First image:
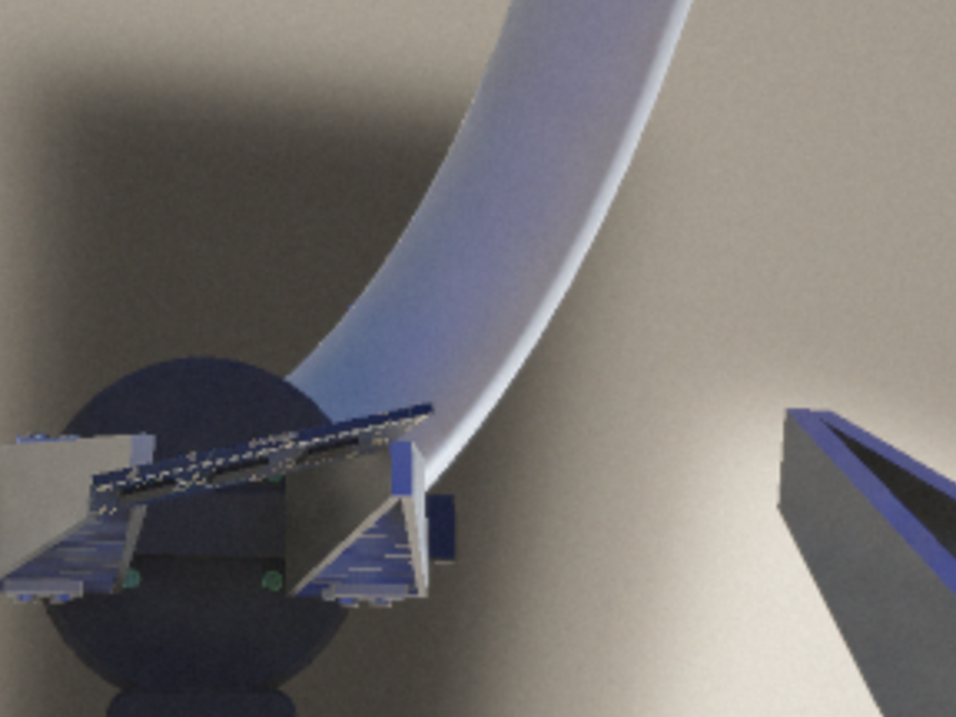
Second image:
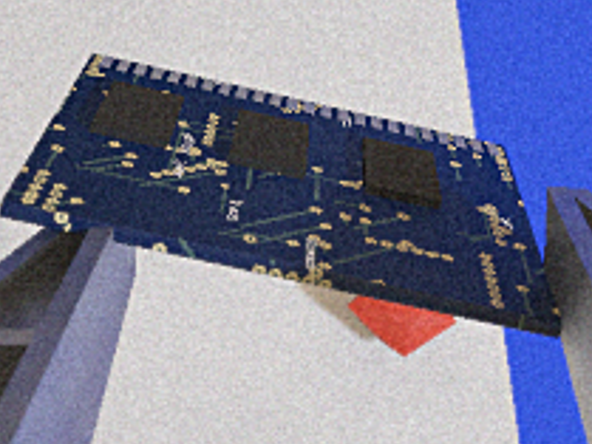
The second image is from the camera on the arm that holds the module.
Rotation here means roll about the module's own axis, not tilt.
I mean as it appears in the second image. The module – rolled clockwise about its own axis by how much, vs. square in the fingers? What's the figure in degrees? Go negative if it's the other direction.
13
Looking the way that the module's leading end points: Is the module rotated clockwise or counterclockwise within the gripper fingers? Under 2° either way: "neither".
clockwise
